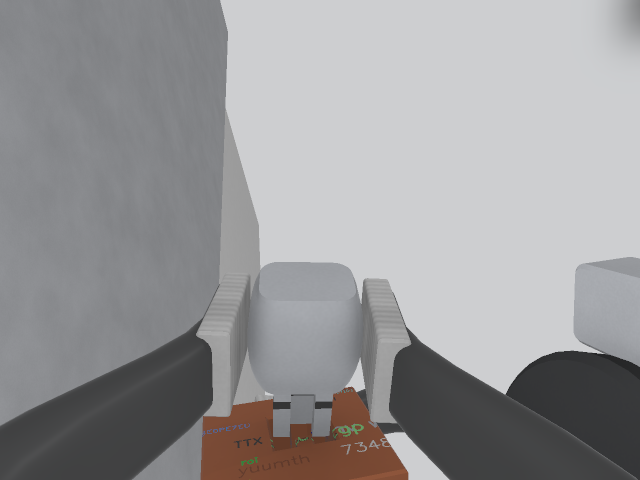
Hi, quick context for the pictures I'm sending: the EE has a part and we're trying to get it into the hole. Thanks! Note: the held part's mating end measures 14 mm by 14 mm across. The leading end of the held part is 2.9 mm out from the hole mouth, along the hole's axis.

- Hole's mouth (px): [300, 427]
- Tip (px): [300, 415]
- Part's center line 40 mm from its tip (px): [306, 288]
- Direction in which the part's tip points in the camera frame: [-0.06, 0.88, 0.48]
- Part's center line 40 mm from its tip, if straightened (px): [290, 265]
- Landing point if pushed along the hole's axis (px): [300, 425]
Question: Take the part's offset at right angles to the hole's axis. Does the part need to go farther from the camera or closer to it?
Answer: Closer to the camera, by 1 mm.
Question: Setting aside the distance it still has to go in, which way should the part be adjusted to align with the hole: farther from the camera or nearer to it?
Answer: Nearer
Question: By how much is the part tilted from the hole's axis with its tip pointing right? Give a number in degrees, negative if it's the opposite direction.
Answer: -4.7
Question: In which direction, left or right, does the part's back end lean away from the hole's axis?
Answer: Right
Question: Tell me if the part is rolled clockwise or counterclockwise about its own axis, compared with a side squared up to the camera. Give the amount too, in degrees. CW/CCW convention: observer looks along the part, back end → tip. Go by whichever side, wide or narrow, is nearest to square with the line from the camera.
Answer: Counterclockwise, 4.0 degrees
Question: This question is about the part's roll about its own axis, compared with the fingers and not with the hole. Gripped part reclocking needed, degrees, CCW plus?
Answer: -3.8°
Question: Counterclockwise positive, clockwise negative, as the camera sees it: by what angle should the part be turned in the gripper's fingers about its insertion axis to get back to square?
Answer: -3.8°
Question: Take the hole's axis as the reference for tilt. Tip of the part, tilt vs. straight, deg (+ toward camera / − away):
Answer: -19.8°
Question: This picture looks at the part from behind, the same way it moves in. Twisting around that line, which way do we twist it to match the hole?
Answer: Counterclockwise.
